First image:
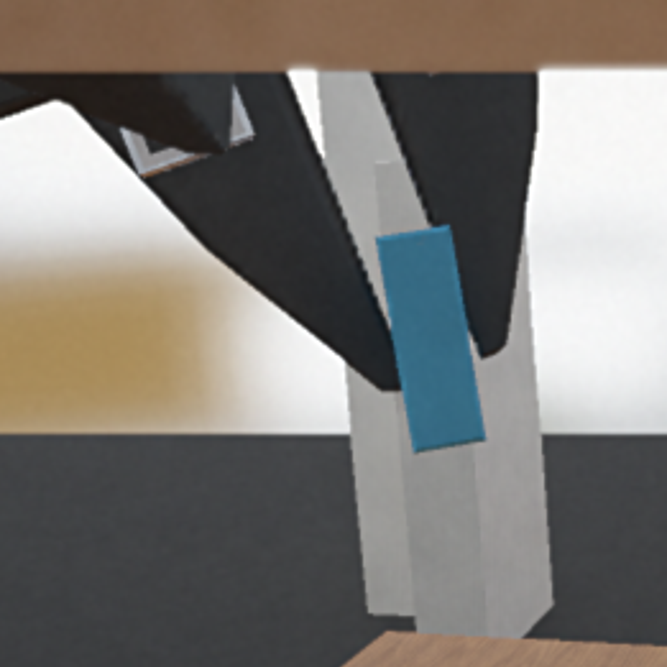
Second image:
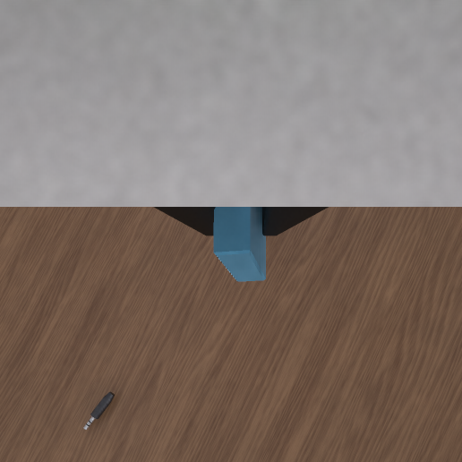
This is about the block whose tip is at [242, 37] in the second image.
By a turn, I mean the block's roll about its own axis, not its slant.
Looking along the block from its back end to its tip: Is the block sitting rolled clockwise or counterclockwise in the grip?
counterclockwise
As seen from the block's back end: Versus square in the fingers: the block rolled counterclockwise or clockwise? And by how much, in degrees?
counterclockwise, 11°
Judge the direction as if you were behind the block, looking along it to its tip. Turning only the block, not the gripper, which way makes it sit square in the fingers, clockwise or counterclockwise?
clockwise
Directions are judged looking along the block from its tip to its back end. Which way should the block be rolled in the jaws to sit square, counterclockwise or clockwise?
counterclockwise
